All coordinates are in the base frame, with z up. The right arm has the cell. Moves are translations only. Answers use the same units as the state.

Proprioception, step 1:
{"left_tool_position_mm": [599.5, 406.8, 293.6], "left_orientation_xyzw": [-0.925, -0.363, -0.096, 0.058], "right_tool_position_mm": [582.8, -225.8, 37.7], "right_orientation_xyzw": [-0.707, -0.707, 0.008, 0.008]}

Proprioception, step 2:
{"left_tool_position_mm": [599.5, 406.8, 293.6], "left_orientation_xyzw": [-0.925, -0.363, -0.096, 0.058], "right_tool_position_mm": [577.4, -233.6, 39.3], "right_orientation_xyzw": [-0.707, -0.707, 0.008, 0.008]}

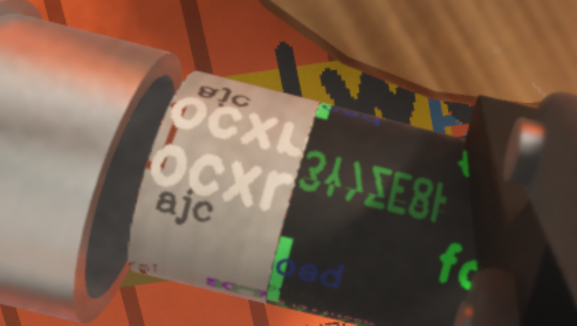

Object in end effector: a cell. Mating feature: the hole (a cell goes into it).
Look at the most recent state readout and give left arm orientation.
[-0.925, -0.363, -0.096, 0.058]

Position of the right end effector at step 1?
[582.8, -225.8, 37.7]
